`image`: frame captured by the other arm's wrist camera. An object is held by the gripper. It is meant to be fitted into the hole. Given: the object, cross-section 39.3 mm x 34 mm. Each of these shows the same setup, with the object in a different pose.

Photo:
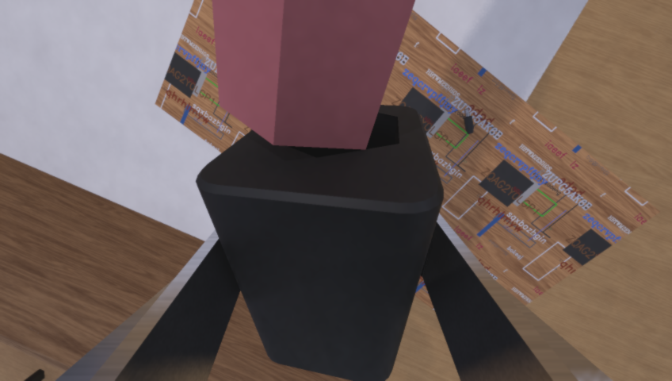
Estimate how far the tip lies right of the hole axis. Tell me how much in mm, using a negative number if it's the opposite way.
-7.7
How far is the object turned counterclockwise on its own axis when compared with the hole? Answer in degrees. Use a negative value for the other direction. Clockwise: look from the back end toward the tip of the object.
-0.7
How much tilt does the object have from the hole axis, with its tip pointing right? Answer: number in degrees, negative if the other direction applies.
-13.5
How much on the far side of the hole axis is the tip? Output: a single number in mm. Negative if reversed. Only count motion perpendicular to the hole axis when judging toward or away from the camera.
-3.0
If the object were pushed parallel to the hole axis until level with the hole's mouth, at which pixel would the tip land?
(306, 130)

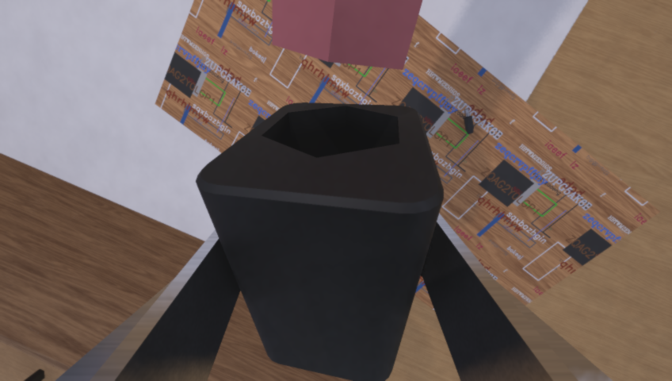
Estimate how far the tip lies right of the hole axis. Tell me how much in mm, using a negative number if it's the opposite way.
2.4
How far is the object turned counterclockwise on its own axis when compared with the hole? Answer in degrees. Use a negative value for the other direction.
0.0
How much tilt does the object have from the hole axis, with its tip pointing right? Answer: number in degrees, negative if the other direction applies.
-9.4
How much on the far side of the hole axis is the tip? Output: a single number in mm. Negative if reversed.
14.4
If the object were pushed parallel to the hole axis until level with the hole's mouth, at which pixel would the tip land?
(342, 110)

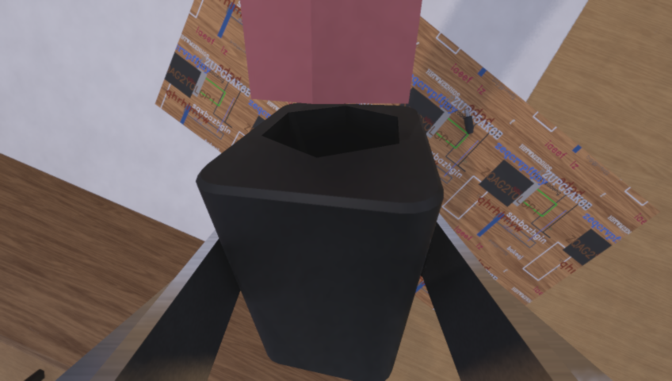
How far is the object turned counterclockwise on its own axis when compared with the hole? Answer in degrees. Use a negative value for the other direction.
0.0
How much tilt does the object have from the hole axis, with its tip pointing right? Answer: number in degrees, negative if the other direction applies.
-2.3
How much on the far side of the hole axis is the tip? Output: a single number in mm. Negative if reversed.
-2.6
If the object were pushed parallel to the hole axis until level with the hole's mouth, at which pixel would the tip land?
(334, 128)

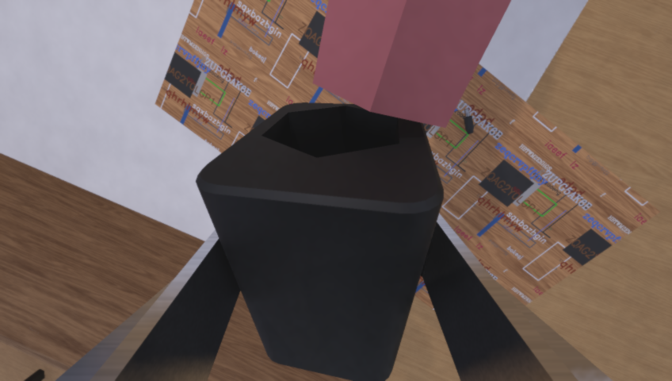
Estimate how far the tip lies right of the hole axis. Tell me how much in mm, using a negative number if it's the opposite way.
12.7
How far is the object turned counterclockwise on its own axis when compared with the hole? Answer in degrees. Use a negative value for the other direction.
-6.8
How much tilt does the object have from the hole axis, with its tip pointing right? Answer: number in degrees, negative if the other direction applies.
-15.3
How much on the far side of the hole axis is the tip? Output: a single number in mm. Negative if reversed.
5.6
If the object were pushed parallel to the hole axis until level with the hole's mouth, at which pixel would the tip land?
(380, 119)

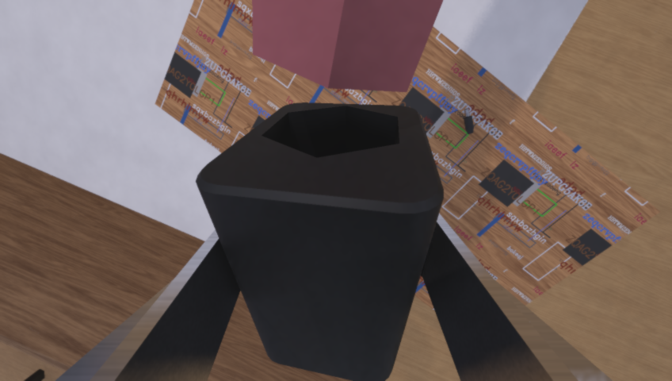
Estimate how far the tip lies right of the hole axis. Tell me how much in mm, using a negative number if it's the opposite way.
0.3
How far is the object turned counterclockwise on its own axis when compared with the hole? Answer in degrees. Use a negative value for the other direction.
7.7
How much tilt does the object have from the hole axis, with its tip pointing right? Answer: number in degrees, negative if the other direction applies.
-13.0
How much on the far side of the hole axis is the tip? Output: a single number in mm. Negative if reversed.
2.2
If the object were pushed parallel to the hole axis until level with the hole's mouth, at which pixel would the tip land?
(335, 122)
